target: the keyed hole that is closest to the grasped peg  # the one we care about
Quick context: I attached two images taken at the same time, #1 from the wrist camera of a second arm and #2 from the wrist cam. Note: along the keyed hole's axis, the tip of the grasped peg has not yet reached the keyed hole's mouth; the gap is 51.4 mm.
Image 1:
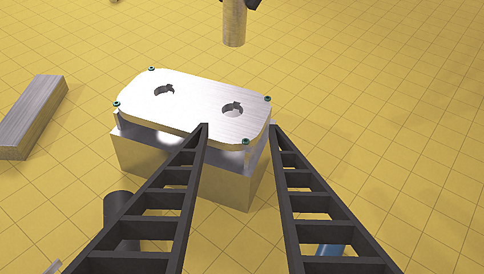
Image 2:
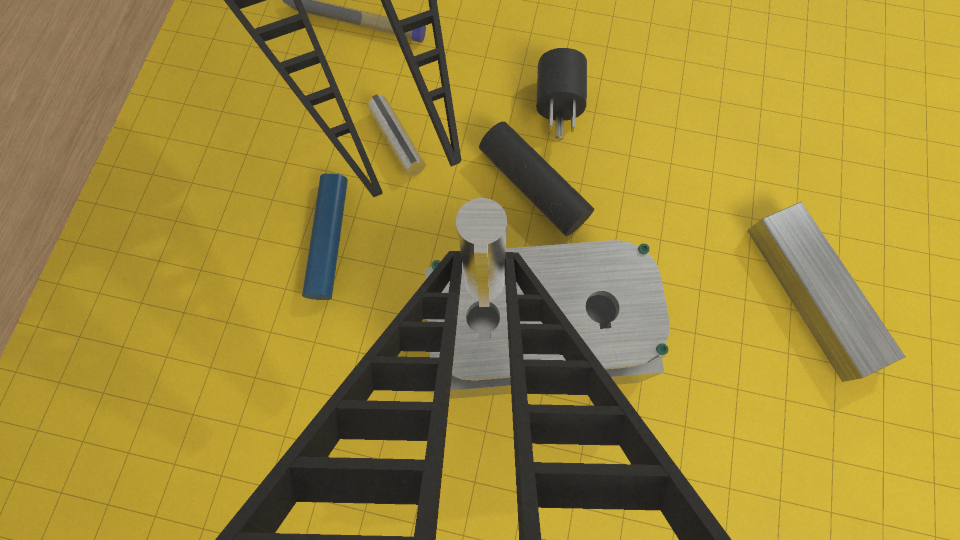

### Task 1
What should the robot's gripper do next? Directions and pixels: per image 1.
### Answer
Twist the grasped peg 6° anticlockwise, as seen from its top. Then push it straight in.
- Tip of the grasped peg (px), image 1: (233, 41)
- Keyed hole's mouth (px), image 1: (232, 110)
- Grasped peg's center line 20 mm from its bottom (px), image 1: (235, 7)
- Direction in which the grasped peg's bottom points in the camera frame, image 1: [-0.04, 0.68, 0.73]
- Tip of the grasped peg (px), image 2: (484, 282)
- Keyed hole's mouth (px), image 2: (483, 316)
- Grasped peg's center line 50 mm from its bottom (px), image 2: (481, 222)
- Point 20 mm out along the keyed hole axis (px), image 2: (483, 305)
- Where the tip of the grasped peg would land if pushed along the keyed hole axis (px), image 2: (483, 316)
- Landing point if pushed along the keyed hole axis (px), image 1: (232, 110)
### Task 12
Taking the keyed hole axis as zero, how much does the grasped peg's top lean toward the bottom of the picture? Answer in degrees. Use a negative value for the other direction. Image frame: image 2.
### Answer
-1
